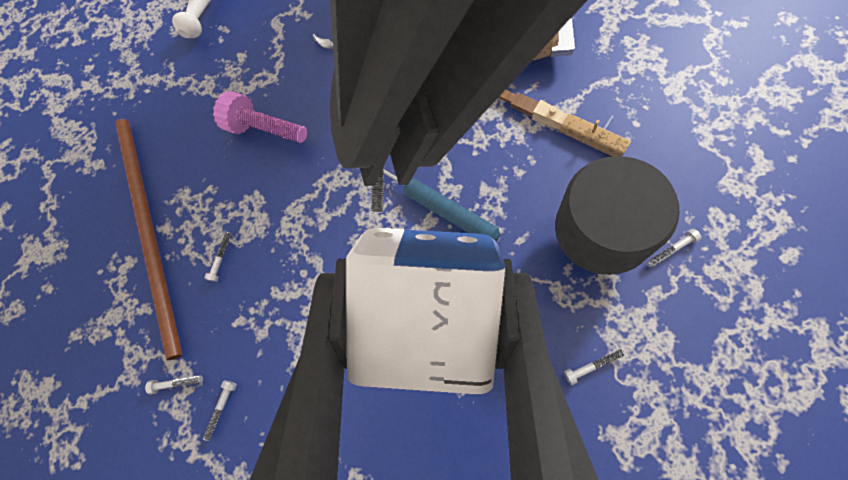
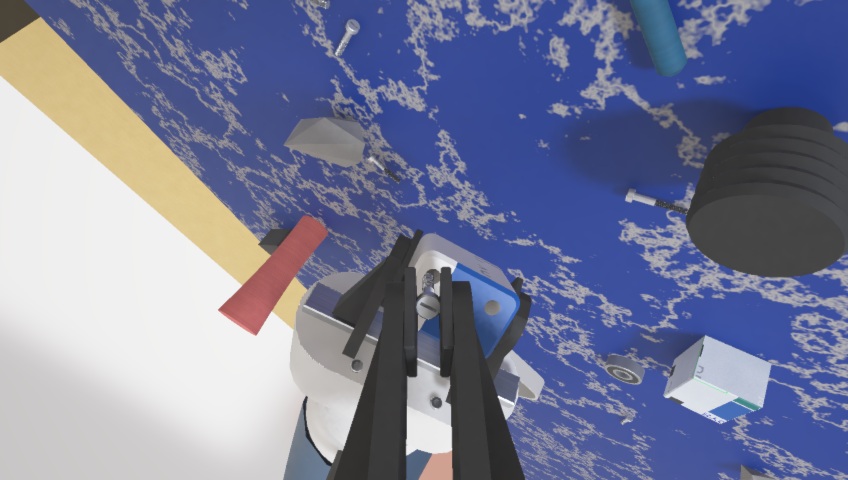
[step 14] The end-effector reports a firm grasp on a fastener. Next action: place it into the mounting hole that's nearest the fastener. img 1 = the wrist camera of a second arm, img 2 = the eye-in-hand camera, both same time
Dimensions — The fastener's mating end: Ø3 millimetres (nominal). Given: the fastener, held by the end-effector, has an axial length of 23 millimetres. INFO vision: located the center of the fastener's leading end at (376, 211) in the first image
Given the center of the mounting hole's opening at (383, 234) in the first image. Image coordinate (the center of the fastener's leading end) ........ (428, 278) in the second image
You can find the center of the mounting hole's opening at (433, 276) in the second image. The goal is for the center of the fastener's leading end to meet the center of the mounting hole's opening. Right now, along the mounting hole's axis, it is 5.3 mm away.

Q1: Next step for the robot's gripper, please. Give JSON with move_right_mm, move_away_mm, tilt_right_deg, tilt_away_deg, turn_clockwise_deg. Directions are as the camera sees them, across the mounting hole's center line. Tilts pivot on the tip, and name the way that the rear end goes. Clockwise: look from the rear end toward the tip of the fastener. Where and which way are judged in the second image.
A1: {"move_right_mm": 1.3, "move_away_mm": 1.1, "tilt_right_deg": 0, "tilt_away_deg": 0, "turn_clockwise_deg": 0}
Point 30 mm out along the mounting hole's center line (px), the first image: (386, 97)
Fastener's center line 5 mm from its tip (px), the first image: (377, 189)
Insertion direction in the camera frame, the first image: [-0.05, 0.96, 0.28]
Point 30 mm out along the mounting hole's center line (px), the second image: (434, 314)
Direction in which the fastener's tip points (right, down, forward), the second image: [0.01, -0.19, 0.98]
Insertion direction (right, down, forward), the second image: [0.01, -0.19, 0.98]
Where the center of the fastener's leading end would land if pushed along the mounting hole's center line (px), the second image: (428, 272)
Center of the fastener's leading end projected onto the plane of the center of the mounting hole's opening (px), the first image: (376, 233)
